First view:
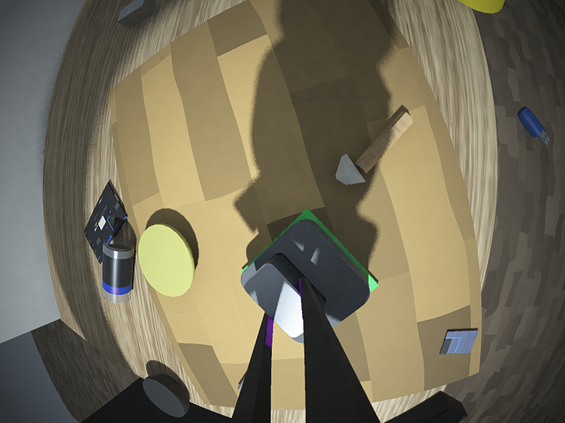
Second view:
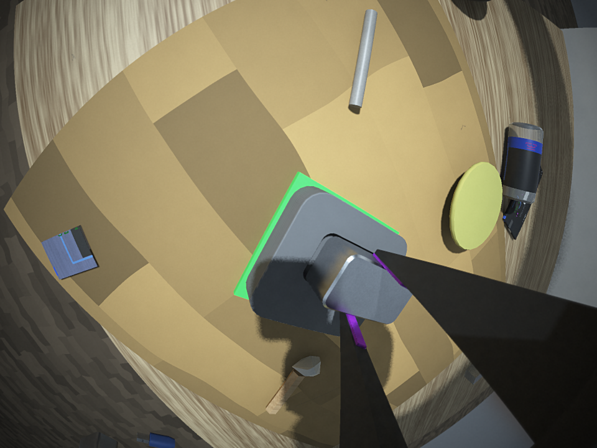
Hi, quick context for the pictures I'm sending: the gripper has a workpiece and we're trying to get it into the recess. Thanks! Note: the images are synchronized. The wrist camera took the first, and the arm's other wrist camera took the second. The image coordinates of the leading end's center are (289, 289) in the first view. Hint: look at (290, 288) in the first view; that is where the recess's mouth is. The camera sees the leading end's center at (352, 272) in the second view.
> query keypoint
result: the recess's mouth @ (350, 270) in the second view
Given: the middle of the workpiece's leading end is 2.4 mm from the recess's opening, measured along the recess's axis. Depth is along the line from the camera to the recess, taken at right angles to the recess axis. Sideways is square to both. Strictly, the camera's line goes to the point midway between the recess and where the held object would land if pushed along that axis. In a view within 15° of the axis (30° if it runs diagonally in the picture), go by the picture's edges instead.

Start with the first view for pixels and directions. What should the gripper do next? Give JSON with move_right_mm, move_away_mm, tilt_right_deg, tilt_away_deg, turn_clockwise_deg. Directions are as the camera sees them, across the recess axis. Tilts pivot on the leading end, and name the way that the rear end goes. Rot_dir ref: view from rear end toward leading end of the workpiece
{"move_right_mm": 0.0, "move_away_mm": 0.0, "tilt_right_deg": 0, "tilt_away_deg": 0, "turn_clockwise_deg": 0}
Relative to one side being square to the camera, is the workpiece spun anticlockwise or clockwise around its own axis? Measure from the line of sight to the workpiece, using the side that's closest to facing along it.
Clockwise
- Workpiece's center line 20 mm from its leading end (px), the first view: (282, 301)
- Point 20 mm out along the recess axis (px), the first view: (283, 299)
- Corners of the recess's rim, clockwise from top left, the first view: (253, 274), (280, 249), (329, 301), (300, 323)
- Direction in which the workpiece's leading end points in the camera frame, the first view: [0.27, -0.08, 0.96]
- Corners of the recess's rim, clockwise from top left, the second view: (327, 229), (393, 263), (368, 302), (299, 278)
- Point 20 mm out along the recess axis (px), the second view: (370, 289)
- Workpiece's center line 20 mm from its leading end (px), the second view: (372, 292)
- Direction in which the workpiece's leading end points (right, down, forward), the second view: [-0.30, -0.30, 0.90]
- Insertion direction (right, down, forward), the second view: [-0.30, -0.31, 0.90]
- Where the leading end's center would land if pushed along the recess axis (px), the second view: (350, 270)
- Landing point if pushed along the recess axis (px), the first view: (290, 288)
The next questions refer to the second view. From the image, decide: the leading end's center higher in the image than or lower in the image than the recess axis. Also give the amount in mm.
0.0 mm
